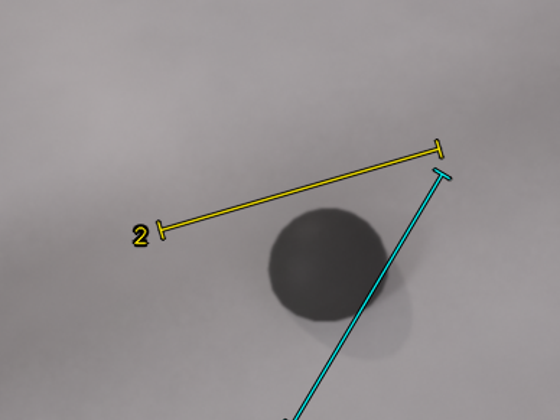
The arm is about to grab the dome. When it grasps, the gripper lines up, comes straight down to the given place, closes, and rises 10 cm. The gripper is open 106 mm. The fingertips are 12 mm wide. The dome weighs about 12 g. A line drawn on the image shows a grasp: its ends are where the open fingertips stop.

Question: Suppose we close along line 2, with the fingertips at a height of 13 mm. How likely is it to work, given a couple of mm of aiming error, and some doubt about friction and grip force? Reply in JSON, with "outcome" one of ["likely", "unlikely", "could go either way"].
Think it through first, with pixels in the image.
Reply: Open fingertips: (160, 230) and (439, 148)
Way in: clear.
Between the pads: nothing. They close 5 mm to the side of it.
Answer: {"outcome": "unlikely"}
